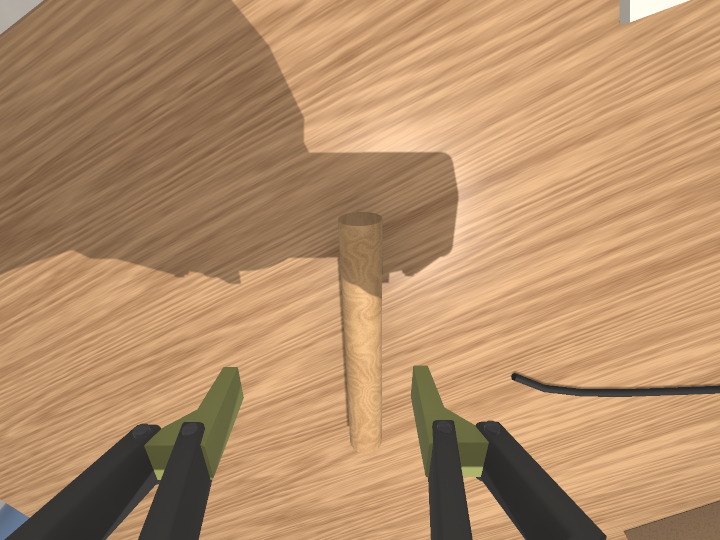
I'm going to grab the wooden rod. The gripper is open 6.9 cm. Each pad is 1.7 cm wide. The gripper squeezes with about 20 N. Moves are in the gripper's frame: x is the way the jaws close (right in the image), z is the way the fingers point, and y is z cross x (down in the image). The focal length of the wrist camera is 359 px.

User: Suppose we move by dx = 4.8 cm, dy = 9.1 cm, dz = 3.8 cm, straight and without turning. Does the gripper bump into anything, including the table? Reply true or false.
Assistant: false

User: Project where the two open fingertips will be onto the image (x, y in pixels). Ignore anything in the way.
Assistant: (359, 450) and (472, 449)

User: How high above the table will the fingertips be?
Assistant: 3.1 cm

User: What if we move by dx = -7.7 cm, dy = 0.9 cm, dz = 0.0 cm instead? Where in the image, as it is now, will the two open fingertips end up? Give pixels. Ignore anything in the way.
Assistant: (56, 400) and (224, 398)

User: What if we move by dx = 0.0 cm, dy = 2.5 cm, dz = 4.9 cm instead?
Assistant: (273, 352) and (396, 352)

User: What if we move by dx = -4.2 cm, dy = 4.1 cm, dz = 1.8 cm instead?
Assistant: (178, 420) and (317, 419)

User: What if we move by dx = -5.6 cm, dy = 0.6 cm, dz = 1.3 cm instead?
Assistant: (124, 373) and (281, 371)
